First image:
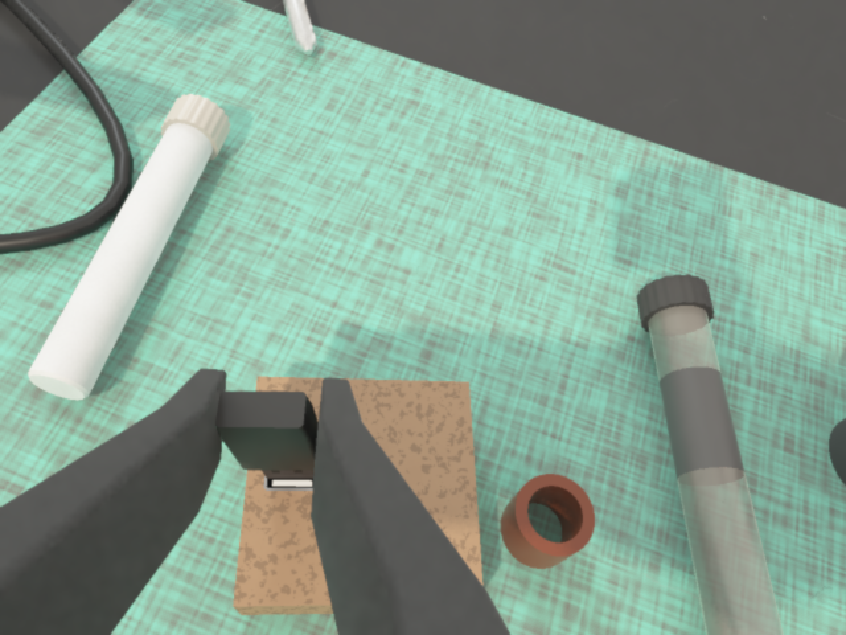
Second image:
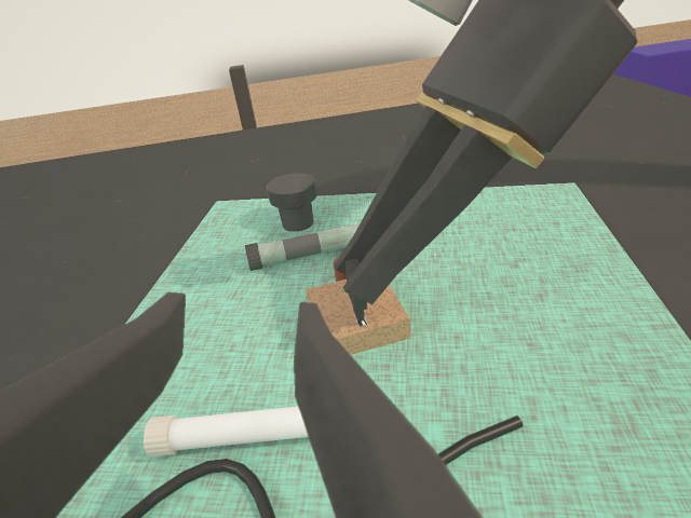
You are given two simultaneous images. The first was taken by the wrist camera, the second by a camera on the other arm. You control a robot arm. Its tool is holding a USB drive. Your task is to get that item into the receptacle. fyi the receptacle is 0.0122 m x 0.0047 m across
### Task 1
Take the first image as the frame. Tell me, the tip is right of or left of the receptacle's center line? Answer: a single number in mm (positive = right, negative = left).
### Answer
0.2
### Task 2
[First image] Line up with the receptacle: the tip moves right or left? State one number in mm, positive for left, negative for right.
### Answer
0.2
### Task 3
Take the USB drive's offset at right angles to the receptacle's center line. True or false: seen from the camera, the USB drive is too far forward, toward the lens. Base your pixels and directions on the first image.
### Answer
False
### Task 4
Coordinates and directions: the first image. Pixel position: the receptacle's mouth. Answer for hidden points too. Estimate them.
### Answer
(292, 478)
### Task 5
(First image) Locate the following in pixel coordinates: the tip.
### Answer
(291, 469)
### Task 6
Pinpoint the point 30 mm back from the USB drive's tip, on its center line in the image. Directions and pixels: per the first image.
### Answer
(269, 425)
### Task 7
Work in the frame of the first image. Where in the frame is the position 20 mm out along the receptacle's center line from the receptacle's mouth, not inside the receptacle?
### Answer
(288, 452)
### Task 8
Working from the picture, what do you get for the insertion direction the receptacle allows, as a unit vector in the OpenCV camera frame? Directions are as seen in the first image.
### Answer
[-0.12, 0.50, 0.86]
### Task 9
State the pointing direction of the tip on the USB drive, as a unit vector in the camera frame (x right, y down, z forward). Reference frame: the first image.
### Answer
[-0.02, 0.50, 0.87]
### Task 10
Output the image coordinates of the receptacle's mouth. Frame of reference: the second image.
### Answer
(360, 319)
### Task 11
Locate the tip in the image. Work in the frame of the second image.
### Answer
(358, 314)
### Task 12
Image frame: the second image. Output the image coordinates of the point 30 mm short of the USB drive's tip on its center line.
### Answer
(355, 279)
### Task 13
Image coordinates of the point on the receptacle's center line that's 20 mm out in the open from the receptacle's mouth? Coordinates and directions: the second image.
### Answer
(358, 294)
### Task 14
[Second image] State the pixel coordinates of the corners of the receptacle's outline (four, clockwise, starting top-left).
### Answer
(354, 314), (361, 312), (367, 324), (360, 326)
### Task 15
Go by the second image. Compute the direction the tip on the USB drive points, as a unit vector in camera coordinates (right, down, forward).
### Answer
[0.08, 0.77, 0.63]
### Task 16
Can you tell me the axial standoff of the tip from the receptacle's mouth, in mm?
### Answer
4.2 mm
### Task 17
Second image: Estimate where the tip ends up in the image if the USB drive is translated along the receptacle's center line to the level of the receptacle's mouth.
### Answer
(359, 320)
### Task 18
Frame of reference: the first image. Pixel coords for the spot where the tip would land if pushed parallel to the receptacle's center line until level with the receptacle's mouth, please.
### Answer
(292, 474)
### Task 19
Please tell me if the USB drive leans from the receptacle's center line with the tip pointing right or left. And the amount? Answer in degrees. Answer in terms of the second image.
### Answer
Left, 1 degree
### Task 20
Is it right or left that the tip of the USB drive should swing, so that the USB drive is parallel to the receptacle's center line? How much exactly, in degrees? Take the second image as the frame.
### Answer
Right, 1 degree
